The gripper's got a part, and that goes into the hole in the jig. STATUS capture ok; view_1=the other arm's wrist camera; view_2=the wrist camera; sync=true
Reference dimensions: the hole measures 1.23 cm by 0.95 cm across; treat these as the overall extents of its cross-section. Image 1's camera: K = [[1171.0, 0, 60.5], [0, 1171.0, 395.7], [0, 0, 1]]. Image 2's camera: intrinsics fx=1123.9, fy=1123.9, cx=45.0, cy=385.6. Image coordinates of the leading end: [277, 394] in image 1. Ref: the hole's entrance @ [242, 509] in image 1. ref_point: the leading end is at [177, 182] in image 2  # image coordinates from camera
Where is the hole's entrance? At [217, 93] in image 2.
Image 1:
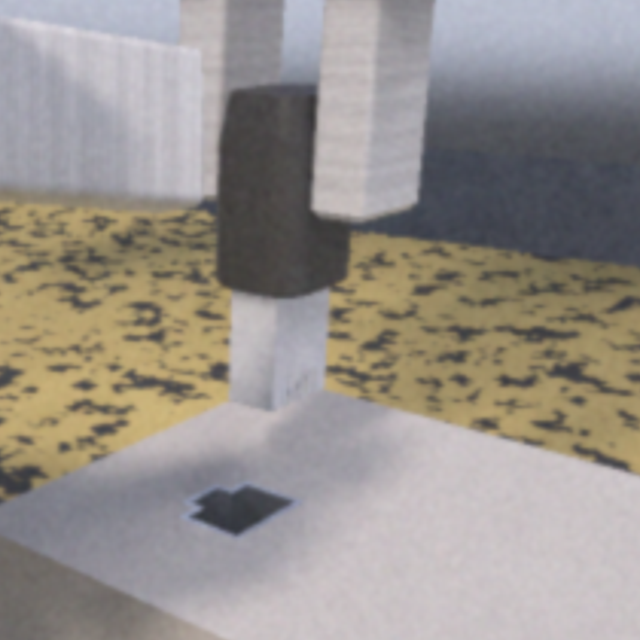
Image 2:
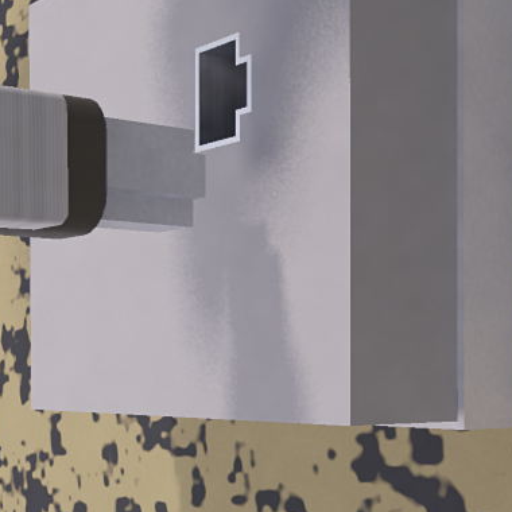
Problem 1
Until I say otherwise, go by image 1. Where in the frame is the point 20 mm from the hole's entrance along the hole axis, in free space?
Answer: [249, 354]
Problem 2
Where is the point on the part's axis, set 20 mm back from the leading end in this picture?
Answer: [283, 242]
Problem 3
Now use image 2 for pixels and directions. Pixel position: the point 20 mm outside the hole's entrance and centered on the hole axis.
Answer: [89, 73]
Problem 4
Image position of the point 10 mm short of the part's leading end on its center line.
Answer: [111, 175]
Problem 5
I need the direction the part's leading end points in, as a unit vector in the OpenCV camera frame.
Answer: [0.84, -0.01, 0.54]
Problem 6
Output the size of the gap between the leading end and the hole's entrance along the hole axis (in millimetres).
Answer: 10.1
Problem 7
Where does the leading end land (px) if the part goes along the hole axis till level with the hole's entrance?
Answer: [240, 189]
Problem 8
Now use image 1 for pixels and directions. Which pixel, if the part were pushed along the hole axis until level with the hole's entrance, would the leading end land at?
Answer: [272, 466]
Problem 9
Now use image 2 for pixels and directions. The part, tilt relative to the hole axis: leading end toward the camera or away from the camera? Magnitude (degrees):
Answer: 1° away
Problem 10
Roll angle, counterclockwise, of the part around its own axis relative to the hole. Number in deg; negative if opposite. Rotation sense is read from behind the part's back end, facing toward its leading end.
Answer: -1
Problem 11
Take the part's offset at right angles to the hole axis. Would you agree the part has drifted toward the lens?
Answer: Yes
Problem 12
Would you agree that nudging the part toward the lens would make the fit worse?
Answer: Yes
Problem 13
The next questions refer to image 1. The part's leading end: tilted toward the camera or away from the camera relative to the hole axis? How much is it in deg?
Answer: 1° toward
